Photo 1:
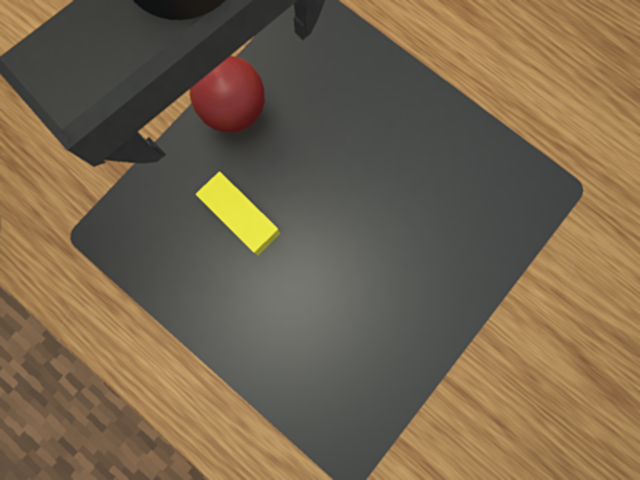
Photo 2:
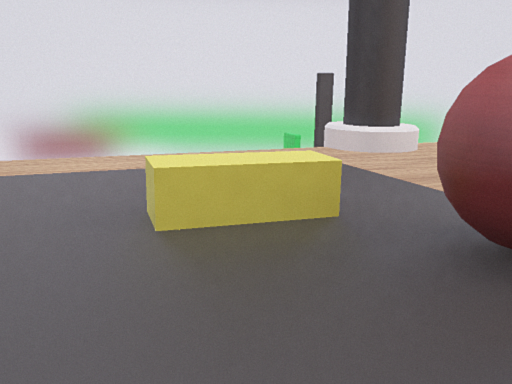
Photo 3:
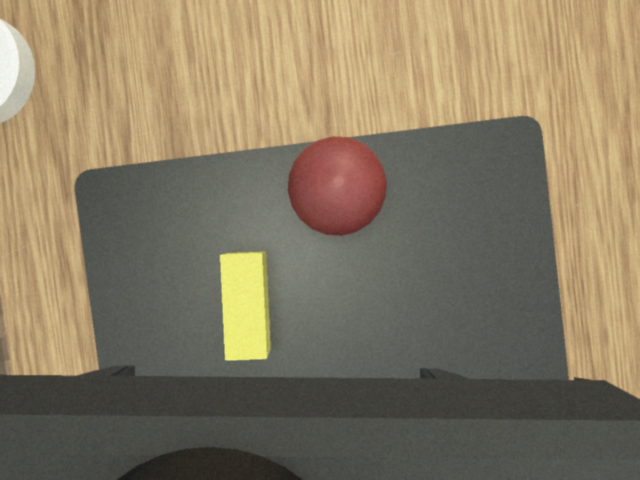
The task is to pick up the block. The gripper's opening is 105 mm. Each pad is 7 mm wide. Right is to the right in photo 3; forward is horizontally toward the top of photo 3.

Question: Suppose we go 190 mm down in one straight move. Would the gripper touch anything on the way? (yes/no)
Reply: yes
